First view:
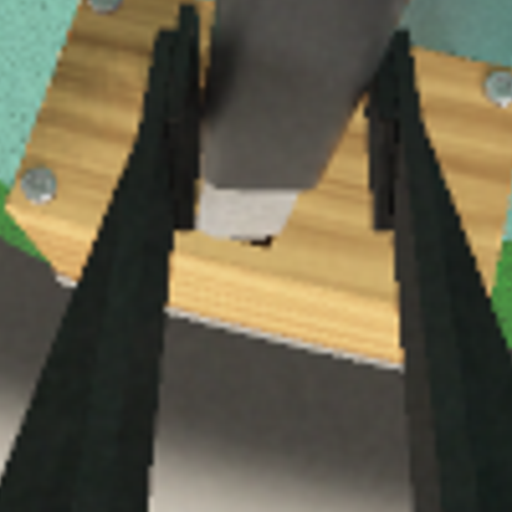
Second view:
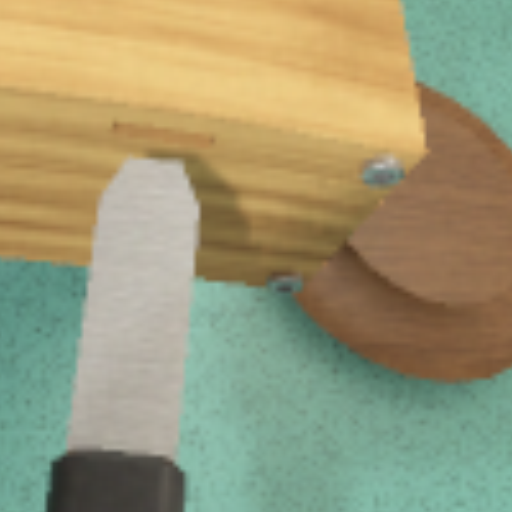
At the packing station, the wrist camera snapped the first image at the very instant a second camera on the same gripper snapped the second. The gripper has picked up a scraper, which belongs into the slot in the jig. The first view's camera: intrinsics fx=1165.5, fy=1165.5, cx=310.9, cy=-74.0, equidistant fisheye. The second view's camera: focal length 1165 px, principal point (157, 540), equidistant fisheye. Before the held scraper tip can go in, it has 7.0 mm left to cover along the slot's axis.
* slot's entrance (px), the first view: (229, 229)
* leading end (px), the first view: (236, 236)
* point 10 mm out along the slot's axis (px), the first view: (226, 213)
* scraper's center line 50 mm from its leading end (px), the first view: (262, 150)
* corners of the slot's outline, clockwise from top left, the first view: (189, 209), (275, 230), (270, 249), (184, 227)
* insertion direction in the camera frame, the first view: [-0.01, 0.50, 0.86]
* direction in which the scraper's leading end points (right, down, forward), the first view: [-0.13, 0.48, 0.87]
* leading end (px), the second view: (154, 161)
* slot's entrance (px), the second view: (163, 135)
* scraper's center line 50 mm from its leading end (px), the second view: (118, 482)
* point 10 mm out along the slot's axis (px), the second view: (165, 190)
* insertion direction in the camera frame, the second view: [-0.03, -0.97, 0.26]
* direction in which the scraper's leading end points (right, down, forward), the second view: [0.09, -0.95, 0.29]
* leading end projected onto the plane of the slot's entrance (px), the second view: (153, 122)
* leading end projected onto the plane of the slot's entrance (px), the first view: (238, 246)
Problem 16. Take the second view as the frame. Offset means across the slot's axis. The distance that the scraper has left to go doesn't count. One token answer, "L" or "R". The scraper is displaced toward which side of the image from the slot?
L
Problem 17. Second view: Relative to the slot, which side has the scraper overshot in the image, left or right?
Left
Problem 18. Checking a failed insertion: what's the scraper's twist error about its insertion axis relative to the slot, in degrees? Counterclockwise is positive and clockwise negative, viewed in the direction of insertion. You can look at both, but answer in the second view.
14°
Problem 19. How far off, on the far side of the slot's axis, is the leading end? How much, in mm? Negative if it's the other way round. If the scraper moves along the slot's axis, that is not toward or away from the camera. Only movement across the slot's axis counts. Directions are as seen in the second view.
-3.3
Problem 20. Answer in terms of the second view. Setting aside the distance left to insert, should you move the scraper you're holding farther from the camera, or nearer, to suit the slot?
Farther
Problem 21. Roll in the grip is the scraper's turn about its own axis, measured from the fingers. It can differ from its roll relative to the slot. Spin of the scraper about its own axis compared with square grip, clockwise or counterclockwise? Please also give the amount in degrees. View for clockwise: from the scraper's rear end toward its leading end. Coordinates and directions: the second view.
0°
